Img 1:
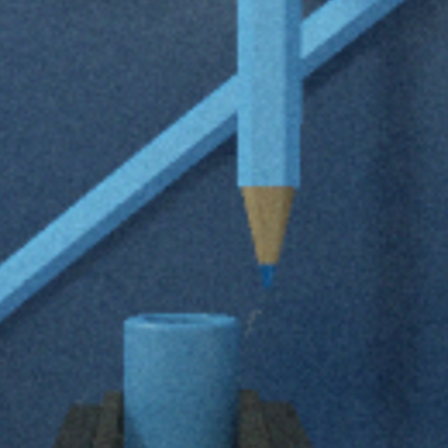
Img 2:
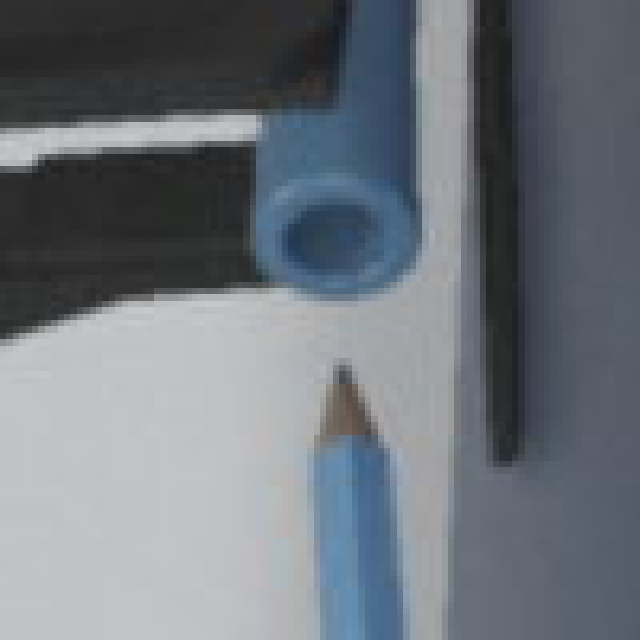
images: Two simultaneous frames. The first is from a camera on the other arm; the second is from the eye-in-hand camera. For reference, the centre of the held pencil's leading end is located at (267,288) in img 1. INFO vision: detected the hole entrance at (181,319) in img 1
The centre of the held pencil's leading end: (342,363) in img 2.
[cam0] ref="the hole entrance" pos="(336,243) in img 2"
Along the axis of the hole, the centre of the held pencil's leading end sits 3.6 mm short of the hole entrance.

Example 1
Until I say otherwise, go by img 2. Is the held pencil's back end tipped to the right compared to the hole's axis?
Yes
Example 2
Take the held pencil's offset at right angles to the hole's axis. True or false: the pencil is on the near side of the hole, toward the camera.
False
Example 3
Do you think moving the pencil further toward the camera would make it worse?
No
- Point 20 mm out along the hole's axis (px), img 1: (181,141)
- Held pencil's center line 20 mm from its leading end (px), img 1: (269,110)
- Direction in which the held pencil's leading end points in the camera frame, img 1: [-0.01, 1.00, 0.04]
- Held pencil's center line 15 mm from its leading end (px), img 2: (352,503)
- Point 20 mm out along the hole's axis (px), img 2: (334,428)
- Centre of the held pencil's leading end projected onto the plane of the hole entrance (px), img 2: (342,332)
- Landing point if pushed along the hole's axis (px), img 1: (267,319)
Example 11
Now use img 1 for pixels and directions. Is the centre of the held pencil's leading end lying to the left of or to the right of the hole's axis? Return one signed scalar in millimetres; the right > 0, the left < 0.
10
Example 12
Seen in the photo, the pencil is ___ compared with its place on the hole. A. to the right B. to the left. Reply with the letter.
A
